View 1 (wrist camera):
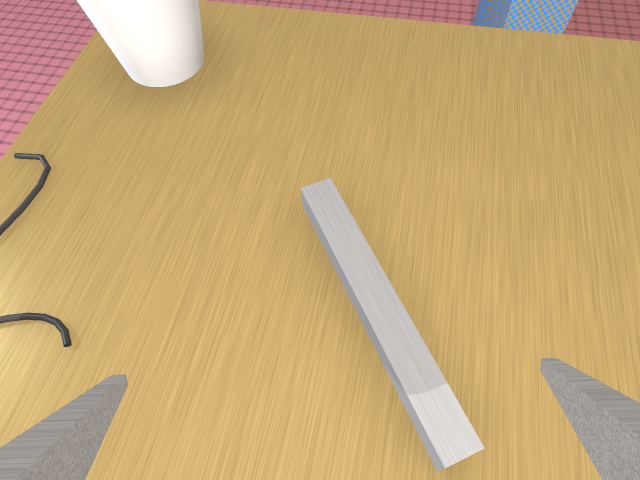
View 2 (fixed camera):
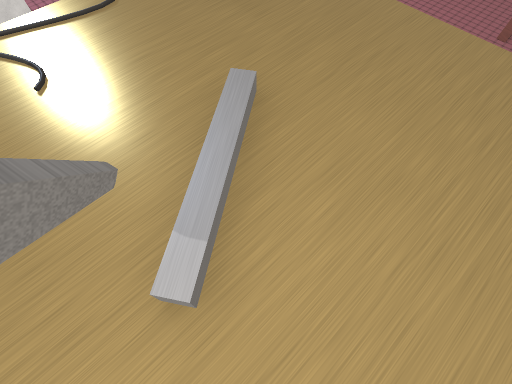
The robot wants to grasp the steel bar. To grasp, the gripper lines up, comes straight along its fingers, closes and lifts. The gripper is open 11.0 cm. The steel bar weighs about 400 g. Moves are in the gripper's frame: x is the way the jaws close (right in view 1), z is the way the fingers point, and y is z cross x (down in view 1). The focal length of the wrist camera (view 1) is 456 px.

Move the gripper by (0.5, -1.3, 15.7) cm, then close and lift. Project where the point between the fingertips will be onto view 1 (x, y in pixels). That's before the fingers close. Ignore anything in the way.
(333, 192)

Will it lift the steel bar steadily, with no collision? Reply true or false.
false

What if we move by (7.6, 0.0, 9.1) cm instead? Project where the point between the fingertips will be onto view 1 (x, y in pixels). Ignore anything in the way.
(494, 245)

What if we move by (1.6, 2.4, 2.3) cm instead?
(381, 390)

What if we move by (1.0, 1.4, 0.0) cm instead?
(371, 414)

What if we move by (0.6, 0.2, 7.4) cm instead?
(342, 270)
